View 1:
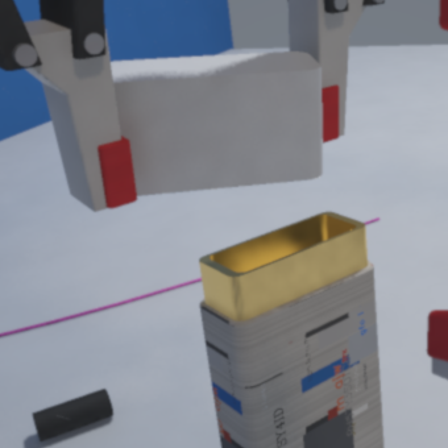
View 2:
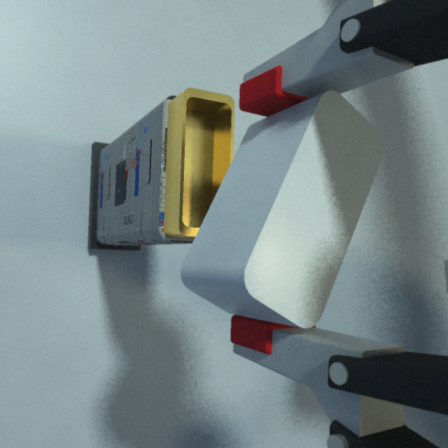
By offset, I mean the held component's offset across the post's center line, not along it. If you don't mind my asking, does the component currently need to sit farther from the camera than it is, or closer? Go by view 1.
farther
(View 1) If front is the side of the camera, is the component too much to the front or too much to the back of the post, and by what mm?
Too much to the front, 11.2 mm.
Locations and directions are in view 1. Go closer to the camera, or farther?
Farther.
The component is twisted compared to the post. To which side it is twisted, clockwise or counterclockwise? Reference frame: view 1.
Clockwise
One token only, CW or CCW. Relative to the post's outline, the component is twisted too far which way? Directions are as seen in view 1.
CW
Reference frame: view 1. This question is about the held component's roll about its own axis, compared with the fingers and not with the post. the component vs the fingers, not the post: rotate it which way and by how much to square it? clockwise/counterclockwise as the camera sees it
counterclockwise, 27.2°
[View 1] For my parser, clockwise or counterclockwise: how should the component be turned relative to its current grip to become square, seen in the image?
counterclockwise
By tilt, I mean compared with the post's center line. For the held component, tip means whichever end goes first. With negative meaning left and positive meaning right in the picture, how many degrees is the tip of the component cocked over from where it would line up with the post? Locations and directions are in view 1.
-3.1°
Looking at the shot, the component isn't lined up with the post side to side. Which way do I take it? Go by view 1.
Right
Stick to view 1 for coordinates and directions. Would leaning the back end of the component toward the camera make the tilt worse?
Yes
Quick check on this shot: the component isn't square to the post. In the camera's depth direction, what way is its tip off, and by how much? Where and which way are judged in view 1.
Away from the camera, 2.8°
